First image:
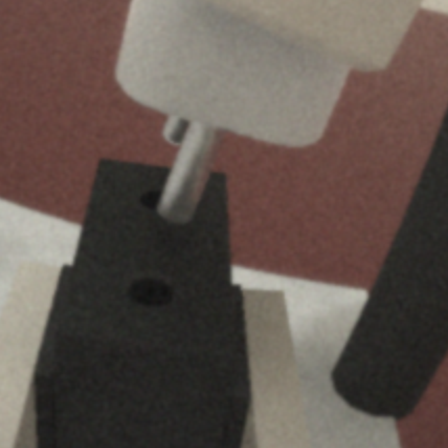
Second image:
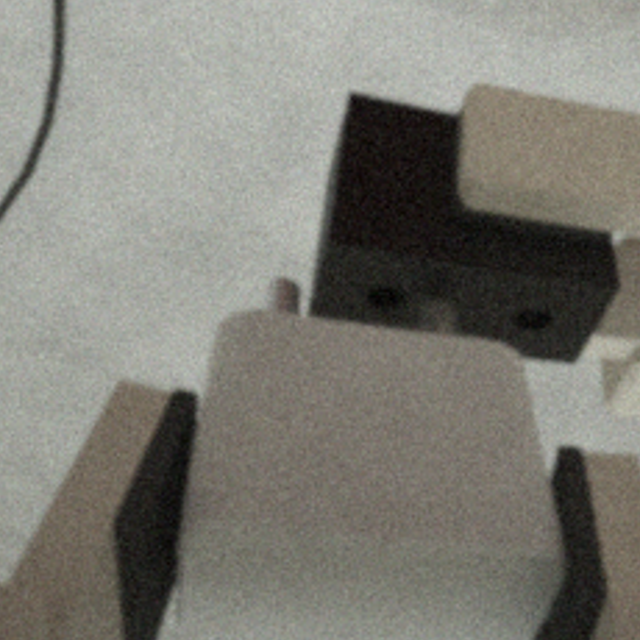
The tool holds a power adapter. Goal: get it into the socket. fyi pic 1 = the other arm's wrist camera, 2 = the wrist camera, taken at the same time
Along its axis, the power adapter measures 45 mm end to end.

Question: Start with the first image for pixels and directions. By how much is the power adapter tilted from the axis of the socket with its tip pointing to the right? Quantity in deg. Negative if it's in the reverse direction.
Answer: -12
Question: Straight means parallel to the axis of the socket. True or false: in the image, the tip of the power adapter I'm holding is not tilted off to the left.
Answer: False
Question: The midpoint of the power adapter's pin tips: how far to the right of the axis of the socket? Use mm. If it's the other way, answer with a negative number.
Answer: 1.5
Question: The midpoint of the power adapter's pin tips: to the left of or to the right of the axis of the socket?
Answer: Right
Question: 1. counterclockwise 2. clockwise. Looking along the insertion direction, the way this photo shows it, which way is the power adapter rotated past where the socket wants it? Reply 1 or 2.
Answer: 1
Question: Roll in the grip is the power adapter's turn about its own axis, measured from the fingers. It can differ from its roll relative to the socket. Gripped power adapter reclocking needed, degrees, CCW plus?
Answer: +5°
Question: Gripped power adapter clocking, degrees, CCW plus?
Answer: -5°
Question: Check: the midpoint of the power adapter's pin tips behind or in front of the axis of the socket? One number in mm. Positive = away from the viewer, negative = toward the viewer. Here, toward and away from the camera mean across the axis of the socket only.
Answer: 12.9
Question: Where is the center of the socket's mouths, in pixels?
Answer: (155, 240)
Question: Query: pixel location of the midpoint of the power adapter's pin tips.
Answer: (174, 174)
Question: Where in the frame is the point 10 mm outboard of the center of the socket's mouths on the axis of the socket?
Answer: (162, 171)
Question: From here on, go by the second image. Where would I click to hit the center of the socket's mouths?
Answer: (460, 312)
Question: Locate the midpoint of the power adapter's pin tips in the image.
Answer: (361, 300)
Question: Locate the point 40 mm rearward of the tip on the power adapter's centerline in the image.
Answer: (364, 565)
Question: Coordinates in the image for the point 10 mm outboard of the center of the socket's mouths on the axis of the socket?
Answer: (460, 375)
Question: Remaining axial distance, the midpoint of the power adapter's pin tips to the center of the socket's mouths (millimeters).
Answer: 2.1 mm
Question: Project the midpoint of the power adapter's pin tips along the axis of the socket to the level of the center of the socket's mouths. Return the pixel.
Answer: (362, 287)
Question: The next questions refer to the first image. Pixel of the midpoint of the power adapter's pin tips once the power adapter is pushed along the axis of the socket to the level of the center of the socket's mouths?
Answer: (173, 186)
